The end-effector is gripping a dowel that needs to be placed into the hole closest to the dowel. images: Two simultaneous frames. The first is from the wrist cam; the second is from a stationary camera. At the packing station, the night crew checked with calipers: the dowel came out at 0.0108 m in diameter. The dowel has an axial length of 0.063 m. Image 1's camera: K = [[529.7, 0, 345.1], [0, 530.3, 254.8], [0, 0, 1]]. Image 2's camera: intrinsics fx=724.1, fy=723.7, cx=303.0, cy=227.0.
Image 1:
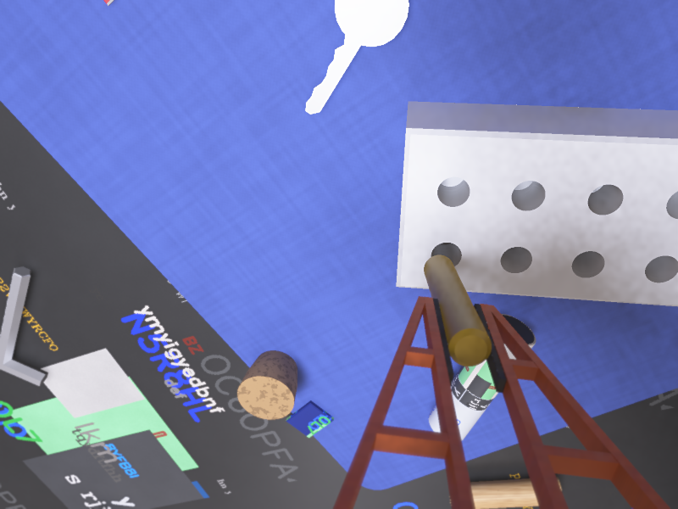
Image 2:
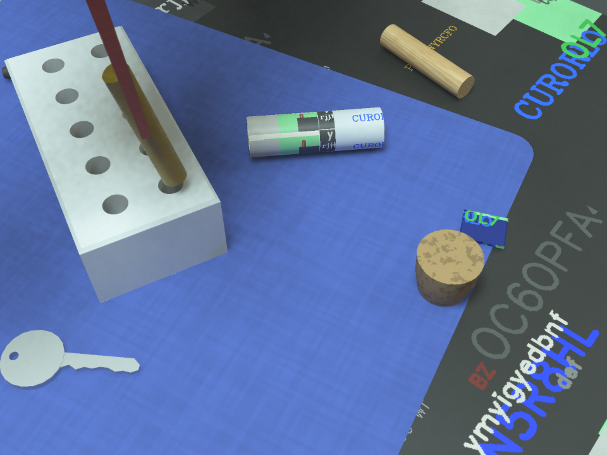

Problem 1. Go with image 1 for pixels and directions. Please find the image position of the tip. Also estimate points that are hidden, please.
(438,267)
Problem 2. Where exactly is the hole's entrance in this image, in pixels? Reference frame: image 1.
(446,255)
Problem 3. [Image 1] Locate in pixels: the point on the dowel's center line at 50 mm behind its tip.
(462,327)
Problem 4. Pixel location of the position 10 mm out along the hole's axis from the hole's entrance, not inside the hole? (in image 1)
(447,269)
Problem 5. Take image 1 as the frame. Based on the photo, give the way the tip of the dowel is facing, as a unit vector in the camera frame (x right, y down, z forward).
[0.04, -0.30, 0.95]
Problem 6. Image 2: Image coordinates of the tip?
(175,178)
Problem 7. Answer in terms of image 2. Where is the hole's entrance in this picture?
(170,184)
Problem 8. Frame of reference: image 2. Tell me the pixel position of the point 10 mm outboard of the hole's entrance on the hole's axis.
(167,169)
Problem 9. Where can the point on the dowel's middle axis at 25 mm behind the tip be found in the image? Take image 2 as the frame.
(154,139)
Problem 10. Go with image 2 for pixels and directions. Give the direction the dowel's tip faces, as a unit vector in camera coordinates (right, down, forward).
[0.22, 0.57, 0.79]
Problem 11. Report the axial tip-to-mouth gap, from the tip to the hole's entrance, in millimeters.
5.6 mm
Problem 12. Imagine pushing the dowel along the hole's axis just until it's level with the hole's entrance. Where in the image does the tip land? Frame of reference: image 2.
(177,187)
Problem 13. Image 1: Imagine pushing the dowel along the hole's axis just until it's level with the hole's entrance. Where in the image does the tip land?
(437,260)
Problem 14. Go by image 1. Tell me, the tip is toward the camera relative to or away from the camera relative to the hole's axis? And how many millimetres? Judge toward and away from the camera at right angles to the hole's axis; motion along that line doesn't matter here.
away, 1.7 mm
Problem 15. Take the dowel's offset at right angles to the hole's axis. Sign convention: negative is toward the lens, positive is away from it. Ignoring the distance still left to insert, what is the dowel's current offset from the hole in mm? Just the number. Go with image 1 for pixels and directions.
1.7
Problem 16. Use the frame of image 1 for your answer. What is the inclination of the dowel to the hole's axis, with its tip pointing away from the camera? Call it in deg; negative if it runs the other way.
10.9
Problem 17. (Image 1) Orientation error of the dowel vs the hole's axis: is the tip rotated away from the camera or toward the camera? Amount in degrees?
away, 10.9°
